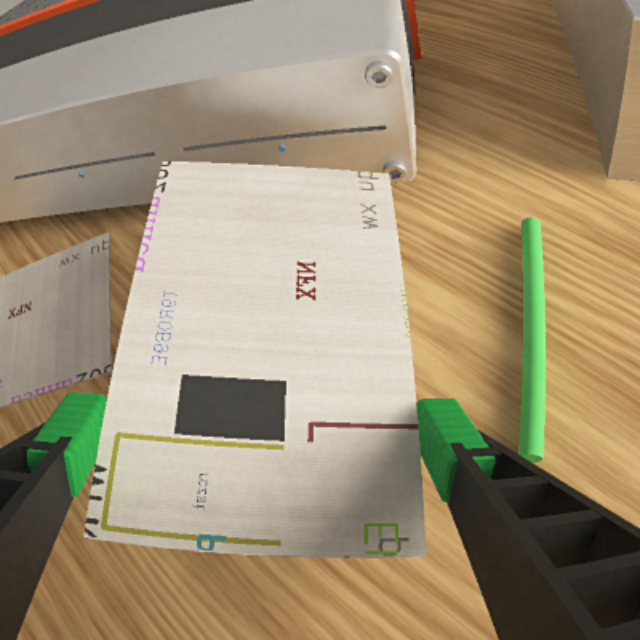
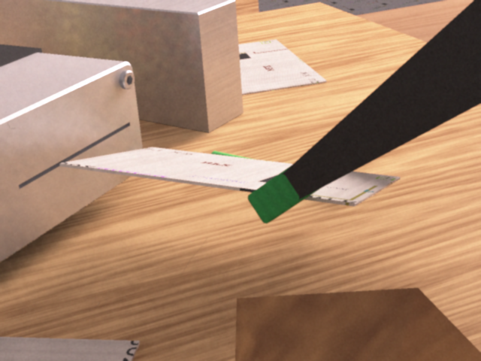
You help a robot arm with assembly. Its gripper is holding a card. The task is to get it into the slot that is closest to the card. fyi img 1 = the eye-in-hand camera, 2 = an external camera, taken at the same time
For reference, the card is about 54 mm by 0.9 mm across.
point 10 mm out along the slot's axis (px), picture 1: [271, 163]
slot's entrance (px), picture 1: [278, 137]
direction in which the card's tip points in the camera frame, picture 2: [-0.92, -0.12, 0.37]
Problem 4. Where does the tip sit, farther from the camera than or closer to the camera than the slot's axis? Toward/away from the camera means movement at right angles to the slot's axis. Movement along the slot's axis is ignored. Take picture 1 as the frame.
closer
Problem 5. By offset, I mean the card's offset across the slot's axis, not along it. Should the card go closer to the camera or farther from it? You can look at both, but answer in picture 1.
Farther
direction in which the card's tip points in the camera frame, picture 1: [0.04, -0.81, 0.59]
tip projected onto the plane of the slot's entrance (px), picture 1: [283, 136]
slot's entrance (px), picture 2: [79, 152]
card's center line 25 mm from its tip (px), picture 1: [271, 247]
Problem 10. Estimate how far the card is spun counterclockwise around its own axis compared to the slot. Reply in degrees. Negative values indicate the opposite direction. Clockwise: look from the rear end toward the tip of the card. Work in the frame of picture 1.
-17
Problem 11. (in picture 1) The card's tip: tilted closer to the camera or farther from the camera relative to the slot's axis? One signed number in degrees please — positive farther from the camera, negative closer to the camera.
+2
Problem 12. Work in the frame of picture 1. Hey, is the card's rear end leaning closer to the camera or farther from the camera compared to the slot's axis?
closer
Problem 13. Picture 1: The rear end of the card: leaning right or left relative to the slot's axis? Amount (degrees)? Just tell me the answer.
6° right
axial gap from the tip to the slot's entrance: 11.5 mm
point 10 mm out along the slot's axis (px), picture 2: [103, 157]
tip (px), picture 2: [110, 155]
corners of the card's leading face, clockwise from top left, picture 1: [168, 160], [383, 172], [382, 175], [169, 163]
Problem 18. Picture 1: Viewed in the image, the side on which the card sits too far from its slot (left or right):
Right
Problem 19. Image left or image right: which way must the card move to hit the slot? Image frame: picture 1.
Image left
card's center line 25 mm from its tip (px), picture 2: [181, 164]
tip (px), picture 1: [275, 166]
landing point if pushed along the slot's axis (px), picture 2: [81, 150]
